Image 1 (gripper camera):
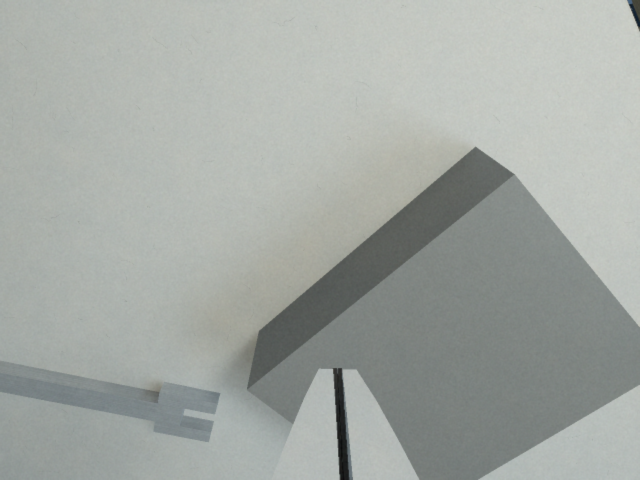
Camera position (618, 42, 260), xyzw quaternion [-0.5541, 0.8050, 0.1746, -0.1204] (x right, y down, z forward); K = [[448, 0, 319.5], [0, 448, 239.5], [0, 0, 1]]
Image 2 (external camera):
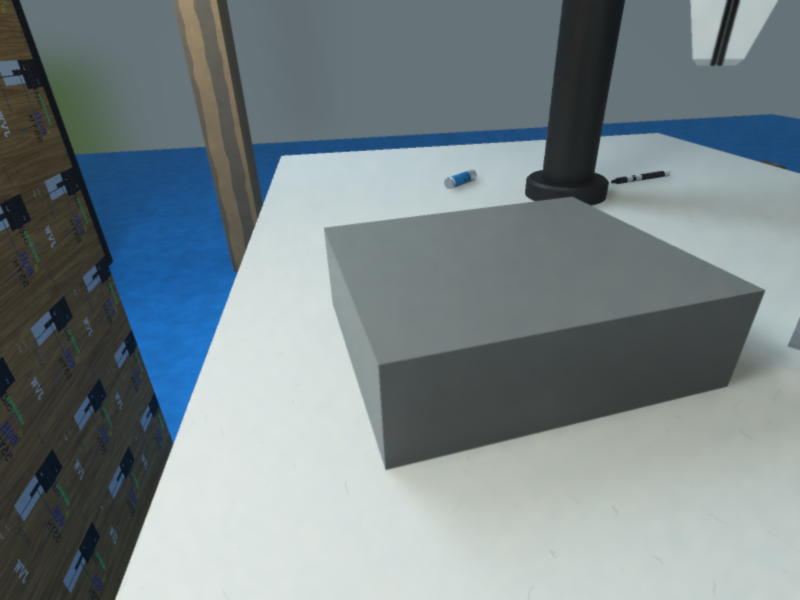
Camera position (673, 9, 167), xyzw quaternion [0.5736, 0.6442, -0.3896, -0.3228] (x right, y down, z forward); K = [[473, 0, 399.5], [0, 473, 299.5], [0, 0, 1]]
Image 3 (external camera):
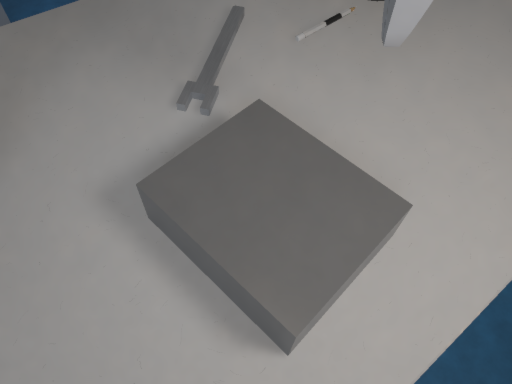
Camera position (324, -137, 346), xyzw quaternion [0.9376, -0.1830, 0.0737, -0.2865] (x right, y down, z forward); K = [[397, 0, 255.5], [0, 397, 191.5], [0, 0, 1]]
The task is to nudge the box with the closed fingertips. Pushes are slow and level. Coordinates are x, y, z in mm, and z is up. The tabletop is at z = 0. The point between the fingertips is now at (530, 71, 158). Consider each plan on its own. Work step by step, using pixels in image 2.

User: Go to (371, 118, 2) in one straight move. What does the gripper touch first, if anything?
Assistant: Path of the gripper's tip: (716, 64) to (620, 301)
Height above the table: 158 mm to 2 mm
After 148 mm, a finger hits the box at (633, 264).
Answer: The box

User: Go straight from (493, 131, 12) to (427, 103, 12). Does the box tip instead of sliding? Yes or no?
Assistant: Center of mass: (503, 298)
Path: (729, 414) to (622, 331)
The push is 12 mm up, and the edge of the base is 90 mm past the center of mass.
Tipping takes table friction over about 7.5, and most tables have less.
Answer: No

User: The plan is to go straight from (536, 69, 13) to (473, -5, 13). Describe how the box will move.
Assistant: Center of mass: (503, 298)
Path: (608, 477) to (433, 368)
Looking along the push, its line passes 63 mm left of the center of mass.
Pushing on the left turns it clockwise.
Answer: It slides, and turns clockwise by about 25° (seen from above).

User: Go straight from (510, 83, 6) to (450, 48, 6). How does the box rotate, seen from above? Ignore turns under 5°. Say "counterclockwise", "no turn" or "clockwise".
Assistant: Center of mass: (503, 298)
Path: (625, 442) to (530, 358)
Looking along the push, its line passes 1 mm left of the center of mass.
That leaves almost no lever to turn it.
Answer: no turn

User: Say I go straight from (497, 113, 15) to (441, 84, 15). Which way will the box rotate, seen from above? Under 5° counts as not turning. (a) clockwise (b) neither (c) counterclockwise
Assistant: Center of mass: (503, 298)
Path: (692, 412) to (595, 339)
Looking along the push, its line passes 36 mm right of the center of mass.
Pushing on the right turns it counterclockwise.
Answer: c

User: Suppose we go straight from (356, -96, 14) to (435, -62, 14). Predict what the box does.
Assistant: Center of mass: (503, 298)
Path: (325, 266) to (344, 323)
Looking along the push, its line passes 92 mm right of the center of mass.
Pushing on the right turns it counterclockwise.
Answer: It slides, and turns counterclockwise by about 25° (seen from above).

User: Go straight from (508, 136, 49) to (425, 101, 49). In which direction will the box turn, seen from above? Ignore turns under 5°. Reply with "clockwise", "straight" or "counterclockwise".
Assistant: Center of mass: (503, 298)
Path: (791, 369) to (631, 273)
Looking along the push, its line passes 61 mm right of the center of mass.
Pushing on the right turns it counterclockwise.
Answer: counterclockwise
